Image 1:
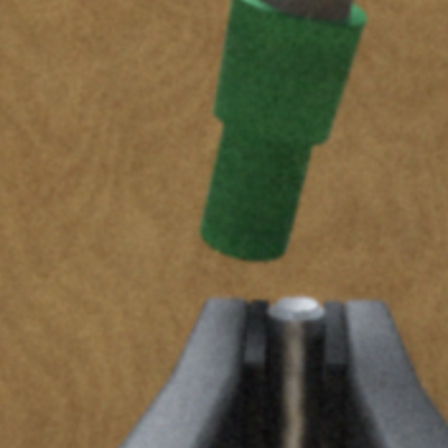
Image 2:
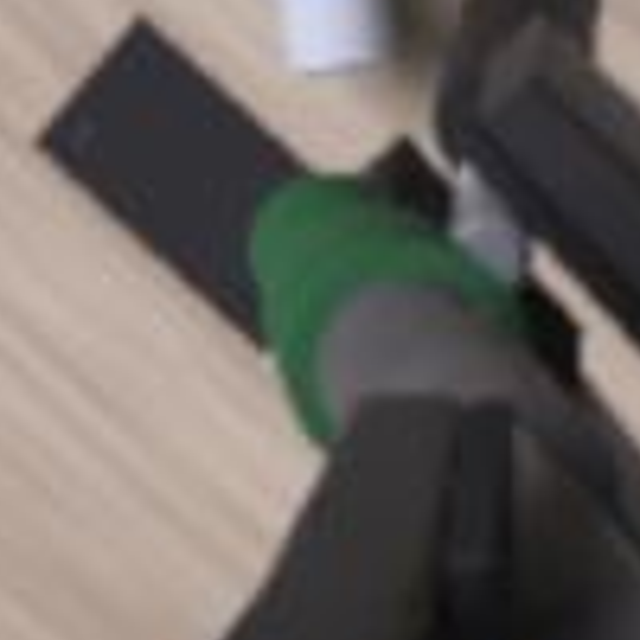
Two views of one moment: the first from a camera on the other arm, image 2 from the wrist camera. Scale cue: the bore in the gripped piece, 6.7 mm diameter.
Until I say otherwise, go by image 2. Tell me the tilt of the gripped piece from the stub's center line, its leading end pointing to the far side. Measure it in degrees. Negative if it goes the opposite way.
5

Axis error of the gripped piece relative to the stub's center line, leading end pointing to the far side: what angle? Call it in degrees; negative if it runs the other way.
5

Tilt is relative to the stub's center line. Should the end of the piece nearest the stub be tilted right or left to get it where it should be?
right
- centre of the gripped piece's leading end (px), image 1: [242, 241]
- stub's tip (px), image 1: [296, 304]
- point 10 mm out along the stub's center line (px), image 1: [298, 216]
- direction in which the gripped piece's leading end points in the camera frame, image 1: [-0.23, 0.89, 0.38]
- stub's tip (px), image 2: [487, 262]
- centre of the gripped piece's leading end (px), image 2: [326, 246]
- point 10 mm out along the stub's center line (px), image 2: [480, 304]
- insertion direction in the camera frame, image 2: [0.03, -0.26, 0.97]
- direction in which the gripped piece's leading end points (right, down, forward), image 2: [-0.23, -0.23, 0.94]
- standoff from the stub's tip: 4 mm
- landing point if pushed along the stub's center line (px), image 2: [332, 228]
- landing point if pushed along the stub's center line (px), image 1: [242, 278]
